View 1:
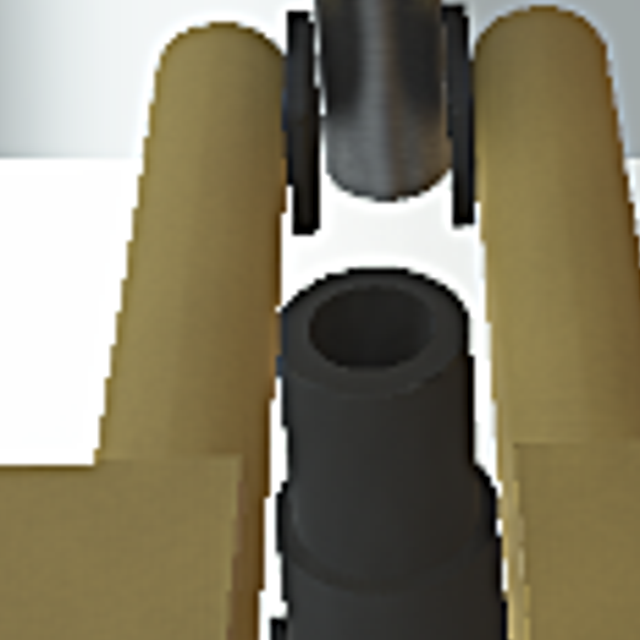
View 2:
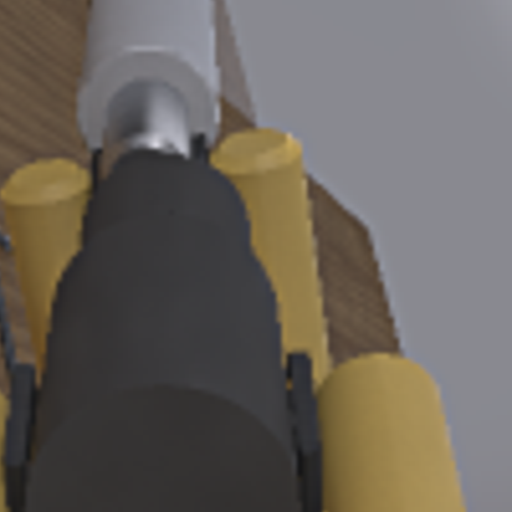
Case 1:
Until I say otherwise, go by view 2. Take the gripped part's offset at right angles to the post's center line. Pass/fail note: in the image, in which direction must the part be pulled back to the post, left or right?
Left

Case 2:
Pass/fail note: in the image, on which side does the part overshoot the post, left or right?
Right

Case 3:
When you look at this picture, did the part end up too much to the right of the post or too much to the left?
right
